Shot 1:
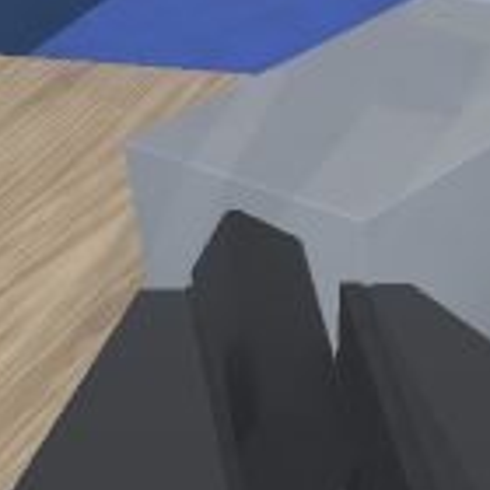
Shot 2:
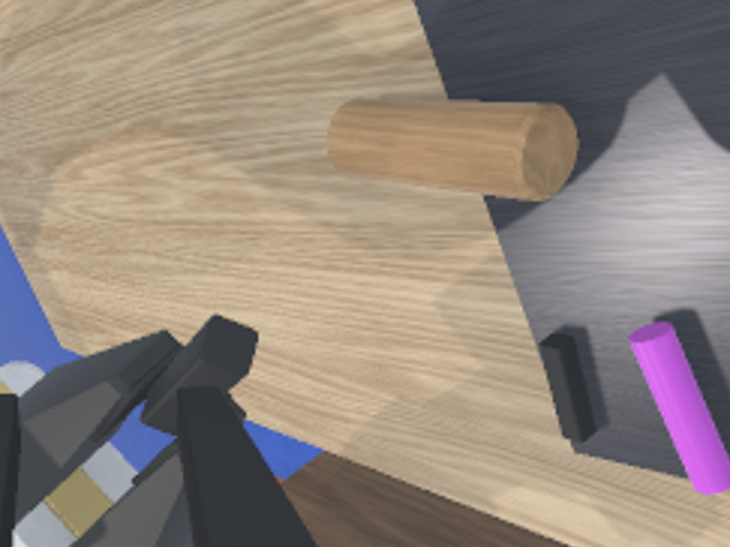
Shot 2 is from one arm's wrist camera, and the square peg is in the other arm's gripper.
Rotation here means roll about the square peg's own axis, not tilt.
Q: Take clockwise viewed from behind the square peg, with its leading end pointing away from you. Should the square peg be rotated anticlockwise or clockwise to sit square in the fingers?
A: Anticlockwise
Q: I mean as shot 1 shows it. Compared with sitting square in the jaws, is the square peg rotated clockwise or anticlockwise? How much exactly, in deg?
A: 28 degrees clockwise
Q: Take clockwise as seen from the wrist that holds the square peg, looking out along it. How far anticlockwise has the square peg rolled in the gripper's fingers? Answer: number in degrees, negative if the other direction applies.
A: -28
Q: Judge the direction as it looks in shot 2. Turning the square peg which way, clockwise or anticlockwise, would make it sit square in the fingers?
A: Clockwise
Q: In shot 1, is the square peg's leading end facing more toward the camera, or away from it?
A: Away
